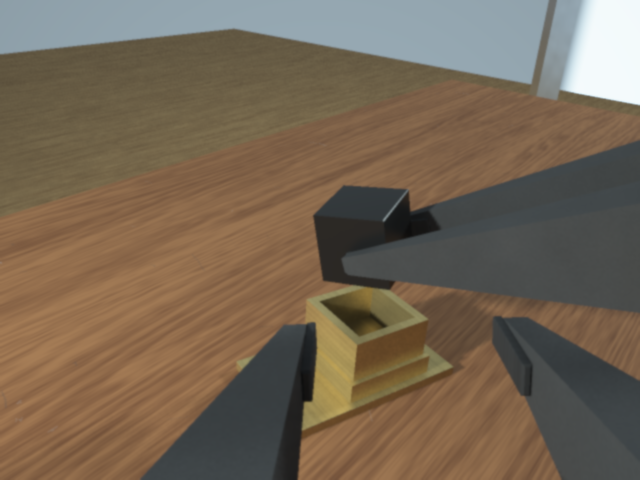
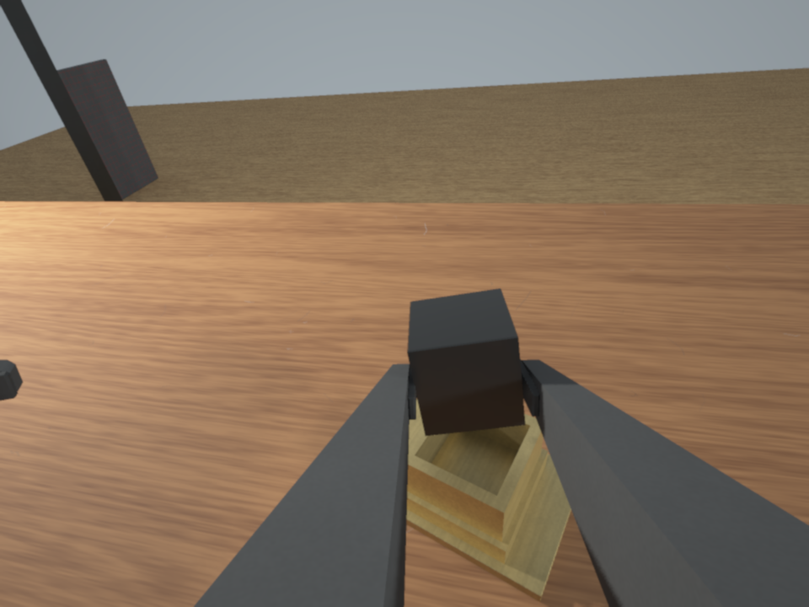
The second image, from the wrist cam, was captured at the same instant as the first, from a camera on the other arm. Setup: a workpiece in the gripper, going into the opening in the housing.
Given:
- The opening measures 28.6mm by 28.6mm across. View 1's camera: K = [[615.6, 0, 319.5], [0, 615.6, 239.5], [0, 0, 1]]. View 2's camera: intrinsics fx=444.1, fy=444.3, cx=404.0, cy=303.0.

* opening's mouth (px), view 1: (366, 309)
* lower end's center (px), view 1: (369, 267)
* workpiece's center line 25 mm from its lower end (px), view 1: (362, 211)
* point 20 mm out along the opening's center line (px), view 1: (371, 267)
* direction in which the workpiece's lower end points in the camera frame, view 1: [0.13, 0.88, 0.46]
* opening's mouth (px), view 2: (473, 440)
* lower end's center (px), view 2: (470, 398)
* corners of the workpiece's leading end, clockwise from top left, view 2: (425, 376), (508, 366), (525, 425), (425, 437)
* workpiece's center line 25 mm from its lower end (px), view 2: (459, 329)
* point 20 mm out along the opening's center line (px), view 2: (473, 400)
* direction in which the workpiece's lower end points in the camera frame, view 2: [0.18, 0.88, 0.45]
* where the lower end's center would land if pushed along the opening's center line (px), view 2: (470, 438)
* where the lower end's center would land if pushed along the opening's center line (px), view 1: (364, 309)
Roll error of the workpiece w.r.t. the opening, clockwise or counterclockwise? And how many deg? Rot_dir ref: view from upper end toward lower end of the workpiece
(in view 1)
counterclockwise, 31 degrees
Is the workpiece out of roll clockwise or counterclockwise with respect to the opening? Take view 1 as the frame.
counterclockwise
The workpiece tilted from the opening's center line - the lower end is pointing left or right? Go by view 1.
right
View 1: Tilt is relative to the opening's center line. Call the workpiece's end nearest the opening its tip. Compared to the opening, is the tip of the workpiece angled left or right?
Right.
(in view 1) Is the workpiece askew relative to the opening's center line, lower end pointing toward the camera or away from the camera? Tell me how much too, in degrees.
away, 2 degrees
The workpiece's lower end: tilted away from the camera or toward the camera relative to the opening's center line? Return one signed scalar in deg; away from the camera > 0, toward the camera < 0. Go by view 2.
-9
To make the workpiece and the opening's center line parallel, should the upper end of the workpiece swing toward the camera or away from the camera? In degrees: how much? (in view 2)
toward, 9 degrees
